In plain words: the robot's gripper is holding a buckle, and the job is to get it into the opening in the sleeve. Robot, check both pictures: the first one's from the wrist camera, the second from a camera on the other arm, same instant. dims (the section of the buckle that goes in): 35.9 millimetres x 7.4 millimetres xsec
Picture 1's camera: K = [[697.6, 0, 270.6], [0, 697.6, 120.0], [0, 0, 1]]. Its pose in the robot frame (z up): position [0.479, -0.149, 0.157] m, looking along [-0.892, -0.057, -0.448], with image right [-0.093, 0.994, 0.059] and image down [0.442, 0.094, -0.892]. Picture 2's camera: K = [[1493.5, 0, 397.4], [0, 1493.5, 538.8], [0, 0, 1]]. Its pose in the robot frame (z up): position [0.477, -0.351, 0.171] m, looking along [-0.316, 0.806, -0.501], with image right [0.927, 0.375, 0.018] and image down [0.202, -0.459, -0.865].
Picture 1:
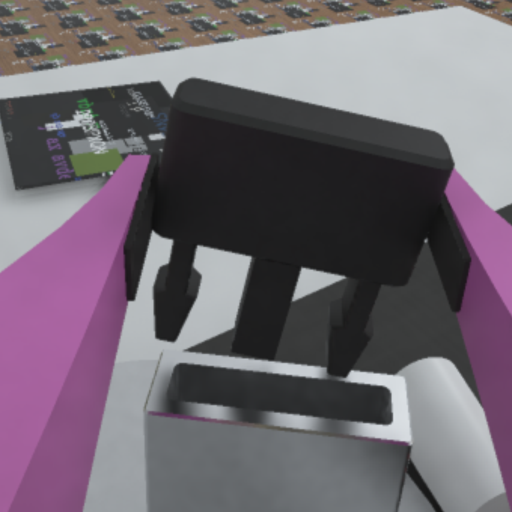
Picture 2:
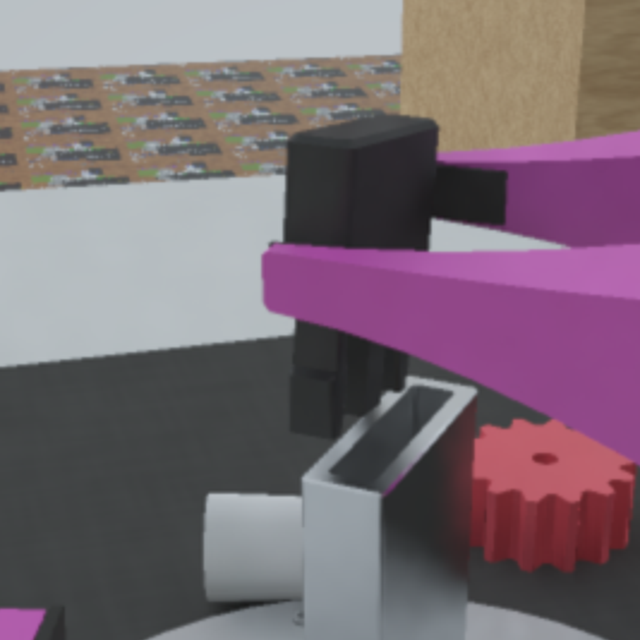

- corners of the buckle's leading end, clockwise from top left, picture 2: [287, 431], [365, 381], [406, 388], [333, 440]
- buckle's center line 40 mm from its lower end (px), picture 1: [310, 138]
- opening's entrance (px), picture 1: [280, 392]
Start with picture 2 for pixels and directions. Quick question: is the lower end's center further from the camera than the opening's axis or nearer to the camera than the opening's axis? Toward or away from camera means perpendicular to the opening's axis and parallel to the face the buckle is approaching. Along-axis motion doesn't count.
nearer
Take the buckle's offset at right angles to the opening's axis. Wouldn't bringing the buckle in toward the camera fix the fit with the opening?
No
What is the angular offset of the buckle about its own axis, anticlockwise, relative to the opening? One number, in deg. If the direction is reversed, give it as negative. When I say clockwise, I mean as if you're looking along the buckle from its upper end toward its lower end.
2
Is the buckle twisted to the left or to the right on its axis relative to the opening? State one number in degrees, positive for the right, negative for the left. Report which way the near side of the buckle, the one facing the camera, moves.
2
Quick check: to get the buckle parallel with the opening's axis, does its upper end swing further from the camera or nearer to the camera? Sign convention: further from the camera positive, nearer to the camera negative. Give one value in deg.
-8
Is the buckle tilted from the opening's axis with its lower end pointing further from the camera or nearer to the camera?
nearer
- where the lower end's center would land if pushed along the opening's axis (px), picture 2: [350, 437]
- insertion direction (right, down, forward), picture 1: [-0.06, 0.89, 0.45]
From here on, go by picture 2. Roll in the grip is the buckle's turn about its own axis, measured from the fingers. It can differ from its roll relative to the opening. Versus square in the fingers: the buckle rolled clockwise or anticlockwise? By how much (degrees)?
clockwise, 4°
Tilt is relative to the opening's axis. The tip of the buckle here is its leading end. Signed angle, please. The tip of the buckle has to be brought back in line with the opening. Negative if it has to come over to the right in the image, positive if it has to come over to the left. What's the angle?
-3°
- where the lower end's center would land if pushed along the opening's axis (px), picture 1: [252, 363]
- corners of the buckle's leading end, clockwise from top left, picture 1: [163, 307], [346, 345], [347, 378], [154, 338]
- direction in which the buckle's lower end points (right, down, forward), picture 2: [-0.07, 0.93, 0.37]
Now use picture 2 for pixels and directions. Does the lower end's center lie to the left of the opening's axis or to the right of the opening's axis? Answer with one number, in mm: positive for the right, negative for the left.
-7.1
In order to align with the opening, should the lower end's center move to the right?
yes
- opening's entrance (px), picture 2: [394, 430]
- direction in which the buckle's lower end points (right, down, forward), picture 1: [-0.21, 0.87, 0.45]
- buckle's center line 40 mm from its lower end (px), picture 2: [367, 149]
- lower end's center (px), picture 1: [253, 342]
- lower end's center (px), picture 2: [350, 408]
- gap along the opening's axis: 4.9 mm
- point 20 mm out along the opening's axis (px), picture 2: [397, 313]
